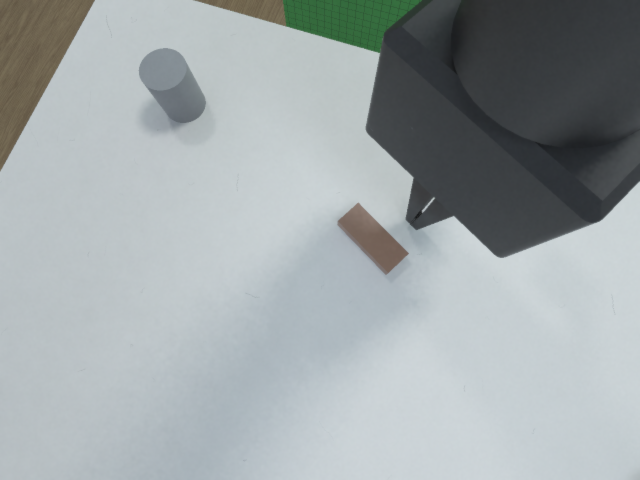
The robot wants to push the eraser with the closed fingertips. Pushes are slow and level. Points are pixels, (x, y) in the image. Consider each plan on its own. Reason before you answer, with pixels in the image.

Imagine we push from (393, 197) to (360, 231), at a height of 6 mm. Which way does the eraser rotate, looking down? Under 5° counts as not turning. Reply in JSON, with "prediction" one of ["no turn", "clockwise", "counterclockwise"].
Center of mass: (372, 238)
Looking along the push, its line passes 9 mm right of the center of mass.
Pushing on the right turns it counterclockwise.
Answer: {"prediction": "counterclockwise"}

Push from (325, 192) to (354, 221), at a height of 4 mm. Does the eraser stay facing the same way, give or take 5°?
Center of mass: (372, 238)
The line of the push goes through the center of mass.
That leaves almost no lever to turn it.
Answer: Yes

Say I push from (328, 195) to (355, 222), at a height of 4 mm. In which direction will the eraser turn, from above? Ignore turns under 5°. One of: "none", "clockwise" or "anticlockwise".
Center of mass: (372, 238)
The line of the push goes through the center of mass.
That leaves almost no lever to turn it.
Answer: none

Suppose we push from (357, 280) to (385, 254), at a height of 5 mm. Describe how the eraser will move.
Center of mass: (372, 238)
Looking along the push, its line passes 15 mm right of the center of mass.
Pushing on the right turns it counterclockwise.
Answer: It slides, and turns counterclockwise by about 20° (seen from above).

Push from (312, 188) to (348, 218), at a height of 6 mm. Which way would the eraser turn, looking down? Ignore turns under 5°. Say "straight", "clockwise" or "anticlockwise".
Center of mass: (372, 238)
The line of the push goes through the center of mass.
That leaves almost no lever to turn it.
Answer: straight

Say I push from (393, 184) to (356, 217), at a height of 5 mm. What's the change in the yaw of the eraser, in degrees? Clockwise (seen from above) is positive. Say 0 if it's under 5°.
Center of mass: (372, 238)
Looking along the push, its line passes 19 mm right of the center of mass.
Pushing on the right turns it counterclockwise.
Answer: -19

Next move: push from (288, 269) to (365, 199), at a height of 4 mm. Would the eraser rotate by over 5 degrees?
Center of mass: (372, 238)
Looking along the push, its line passes 25 mm left of the center of mass.
Pushing on the left turns it clockwise.
Answer: Yes.

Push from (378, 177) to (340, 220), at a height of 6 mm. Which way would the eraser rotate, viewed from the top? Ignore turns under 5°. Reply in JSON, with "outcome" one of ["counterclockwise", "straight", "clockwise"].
Center of mass: (372, 238)
Looking along the push, its line passes 26 mm right of the center of mass.
Pushing on the right turns it counterclockwise.
Answer: {"outcome": "counterclockwise"}
